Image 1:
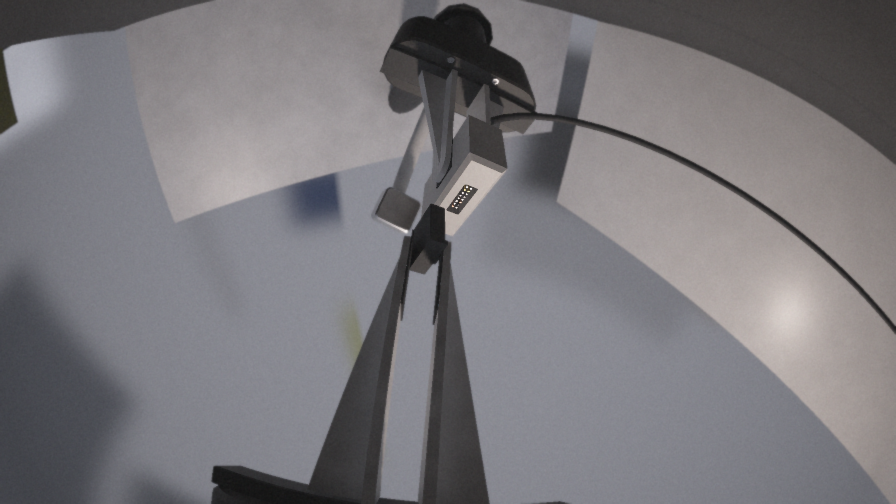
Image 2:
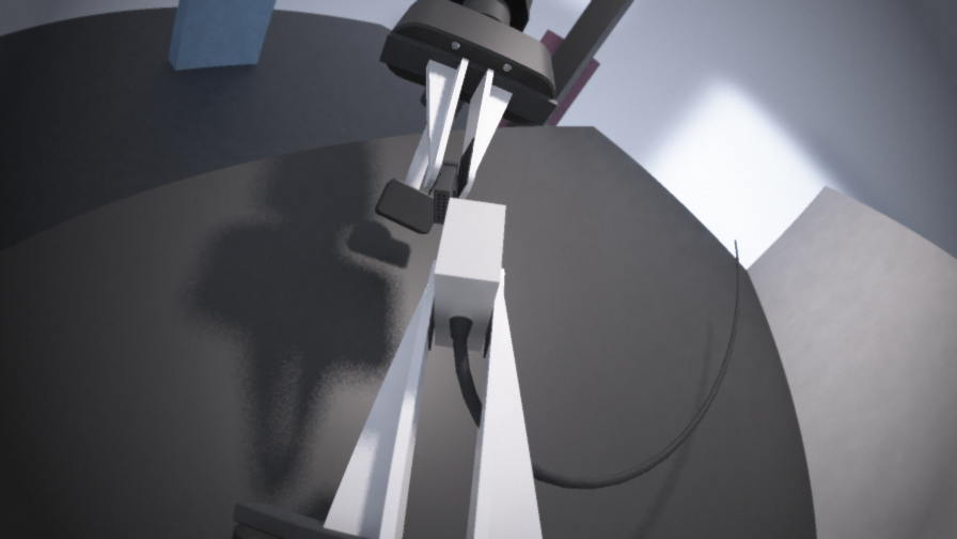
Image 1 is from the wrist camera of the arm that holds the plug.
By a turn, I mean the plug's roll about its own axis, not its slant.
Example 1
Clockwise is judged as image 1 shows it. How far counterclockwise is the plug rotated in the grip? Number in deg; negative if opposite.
-20
